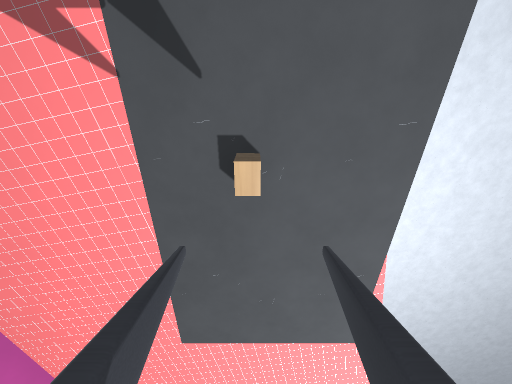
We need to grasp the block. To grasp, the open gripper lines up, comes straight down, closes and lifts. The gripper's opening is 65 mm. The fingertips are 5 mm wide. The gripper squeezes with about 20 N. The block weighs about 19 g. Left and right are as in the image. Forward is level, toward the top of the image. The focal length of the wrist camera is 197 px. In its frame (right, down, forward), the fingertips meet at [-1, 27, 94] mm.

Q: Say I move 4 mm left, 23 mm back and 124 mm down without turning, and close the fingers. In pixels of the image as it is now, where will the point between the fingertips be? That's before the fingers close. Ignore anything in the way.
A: [250, 190]

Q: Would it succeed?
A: Yes

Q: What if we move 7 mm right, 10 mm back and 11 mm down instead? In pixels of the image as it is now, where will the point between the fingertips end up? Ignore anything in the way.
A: [266, 250]

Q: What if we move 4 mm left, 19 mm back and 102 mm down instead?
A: [250, 194]
